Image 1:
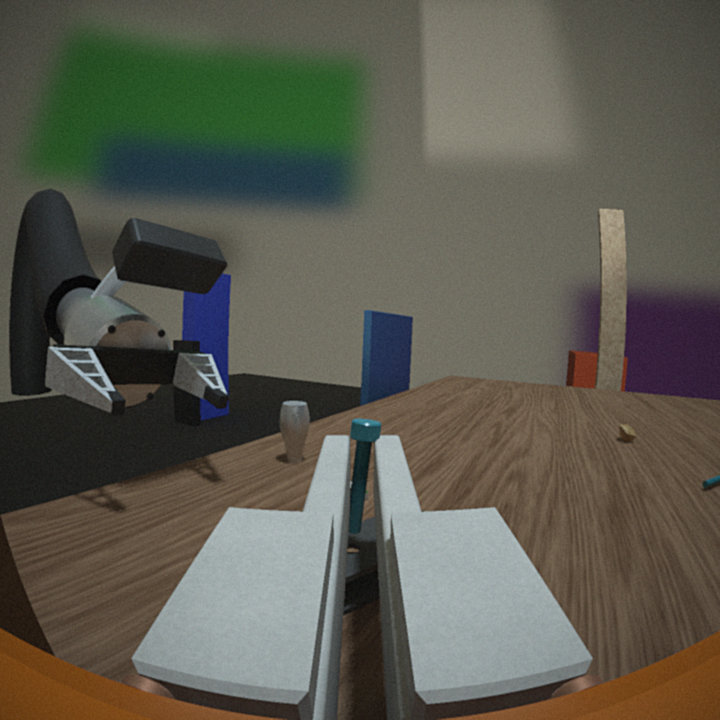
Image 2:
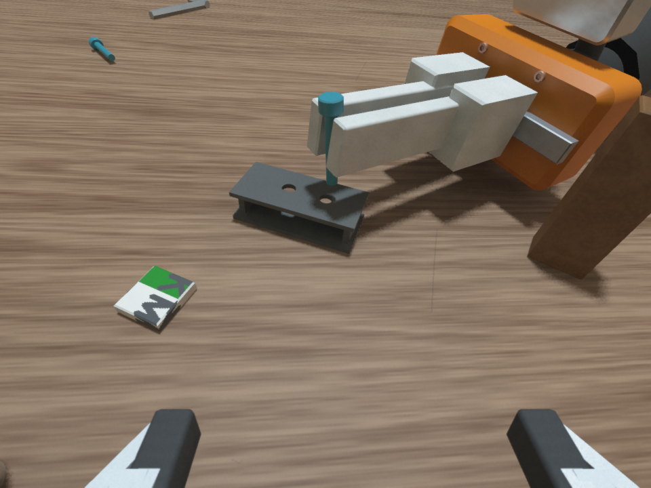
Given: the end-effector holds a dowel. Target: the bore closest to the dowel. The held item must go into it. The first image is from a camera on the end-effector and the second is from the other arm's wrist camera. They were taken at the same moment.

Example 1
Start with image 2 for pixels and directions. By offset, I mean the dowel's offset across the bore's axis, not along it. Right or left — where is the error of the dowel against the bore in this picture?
Right

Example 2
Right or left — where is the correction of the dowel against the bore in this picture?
Left

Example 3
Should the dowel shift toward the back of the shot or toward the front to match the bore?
Toward the front

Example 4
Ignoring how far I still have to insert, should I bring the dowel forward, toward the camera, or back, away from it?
I should bring it forward.

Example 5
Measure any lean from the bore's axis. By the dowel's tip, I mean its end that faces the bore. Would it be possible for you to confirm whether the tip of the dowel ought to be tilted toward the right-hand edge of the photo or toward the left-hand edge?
It ought to be tilted toward the left-hand edge.

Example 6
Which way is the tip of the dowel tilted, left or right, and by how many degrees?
Right, 6 degrees

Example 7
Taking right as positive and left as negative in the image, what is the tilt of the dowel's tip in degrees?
6°
